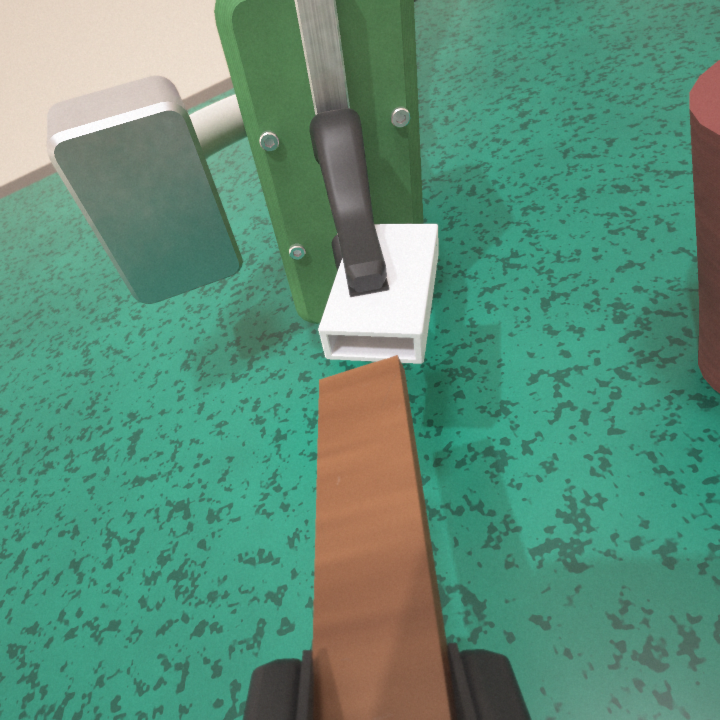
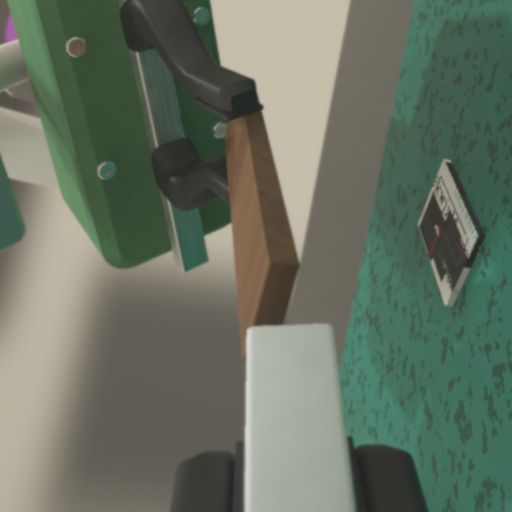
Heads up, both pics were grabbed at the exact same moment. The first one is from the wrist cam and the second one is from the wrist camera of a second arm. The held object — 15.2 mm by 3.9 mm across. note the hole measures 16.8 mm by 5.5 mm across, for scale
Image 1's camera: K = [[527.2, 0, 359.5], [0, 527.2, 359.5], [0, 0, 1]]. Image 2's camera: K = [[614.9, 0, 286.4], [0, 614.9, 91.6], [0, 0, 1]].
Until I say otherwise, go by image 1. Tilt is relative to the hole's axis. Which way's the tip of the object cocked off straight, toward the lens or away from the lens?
Away
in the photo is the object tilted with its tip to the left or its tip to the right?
left
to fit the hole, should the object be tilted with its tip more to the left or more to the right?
right
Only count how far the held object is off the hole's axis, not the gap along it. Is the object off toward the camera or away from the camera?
toward the camera
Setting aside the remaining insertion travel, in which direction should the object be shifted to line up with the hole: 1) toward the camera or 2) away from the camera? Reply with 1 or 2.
2
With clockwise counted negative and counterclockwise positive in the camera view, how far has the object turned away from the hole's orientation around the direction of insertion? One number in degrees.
+14.6°
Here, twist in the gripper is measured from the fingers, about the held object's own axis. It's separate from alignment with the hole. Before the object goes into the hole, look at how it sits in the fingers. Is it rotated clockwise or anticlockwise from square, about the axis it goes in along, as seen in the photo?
It's rotated anticlockwise from square.
